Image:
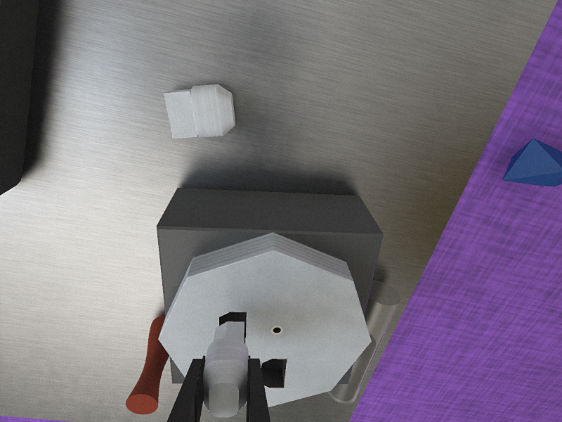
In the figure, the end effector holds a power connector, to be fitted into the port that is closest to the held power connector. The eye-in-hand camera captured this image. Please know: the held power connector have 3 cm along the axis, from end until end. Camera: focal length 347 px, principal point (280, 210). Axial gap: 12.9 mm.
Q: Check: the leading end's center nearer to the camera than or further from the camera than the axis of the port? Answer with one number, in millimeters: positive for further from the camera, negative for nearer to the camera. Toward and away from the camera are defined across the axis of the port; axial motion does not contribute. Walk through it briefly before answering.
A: Leading end at (229, 342), port at (232, 329)
Gap along the axis ≈ 12.9 mm
Pushed straight in, it lands at (232, 320)
Its miss has a component of 9.1 px nearer to the camera
Scale that way ≈ 1.6 px/mm
Offset = 9.1 / 1.6 = 5.7 mm
=> -5.7

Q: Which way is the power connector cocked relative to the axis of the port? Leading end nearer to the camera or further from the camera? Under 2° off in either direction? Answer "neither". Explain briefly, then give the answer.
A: Leading end at (229, 342)
30 mm back along its center line: (223, 399)
If it were straight, that would be at (223, 408)
The difference has a component of 8.4 px nearer to the camera
At about 1.85 px/mm, that's 8.4 / 1.85 = 4.5 mm
Its rear end leans asin(4.5 / 30) = 9° that way, so its leading end points further from the camera
=> further

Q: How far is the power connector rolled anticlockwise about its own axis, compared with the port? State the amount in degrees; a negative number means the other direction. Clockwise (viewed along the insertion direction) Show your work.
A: Across its leading end, its midline runs from (215, 342) to (243, 342)
Matched to the port, that would run from (215, 342) to (243, 342)
So it's rolled about 0°
=> 0
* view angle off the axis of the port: 45°
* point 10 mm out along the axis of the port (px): (231, 346)
